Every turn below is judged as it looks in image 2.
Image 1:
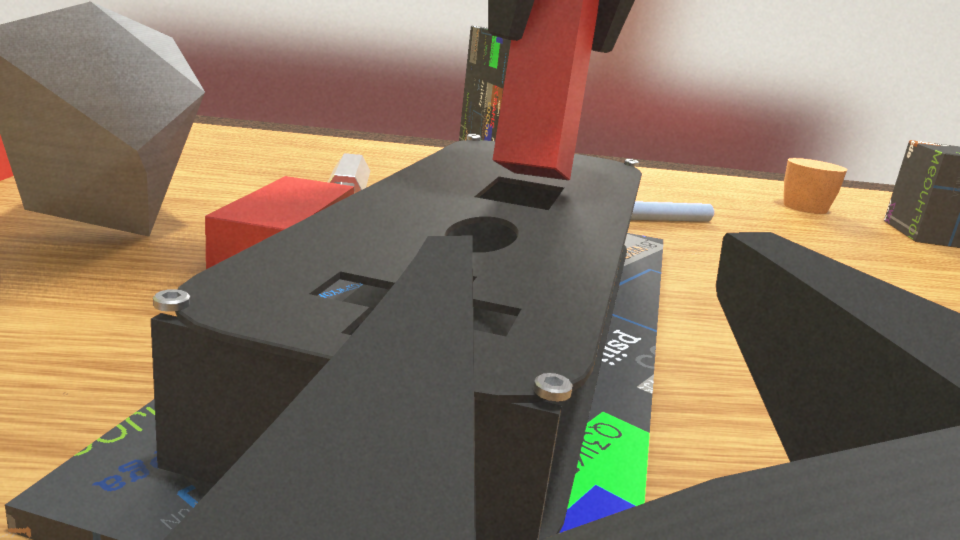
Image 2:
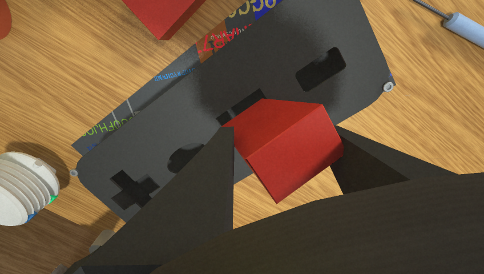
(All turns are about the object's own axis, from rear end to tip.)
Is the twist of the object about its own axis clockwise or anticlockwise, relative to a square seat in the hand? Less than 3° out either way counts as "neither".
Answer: anticlockwise
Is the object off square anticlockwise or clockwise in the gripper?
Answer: anticlockwise
